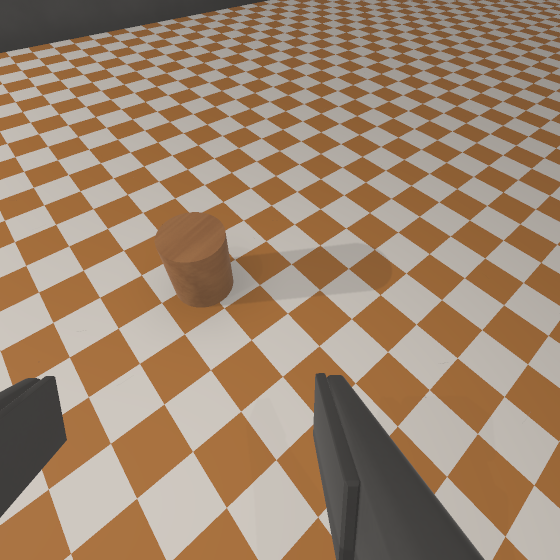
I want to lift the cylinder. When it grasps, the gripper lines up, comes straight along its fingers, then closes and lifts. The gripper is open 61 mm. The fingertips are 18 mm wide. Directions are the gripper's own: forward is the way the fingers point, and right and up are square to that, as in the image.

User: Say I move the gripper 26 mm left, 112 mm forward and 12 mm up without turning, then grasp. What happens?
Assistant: It slips out as the fingers close.
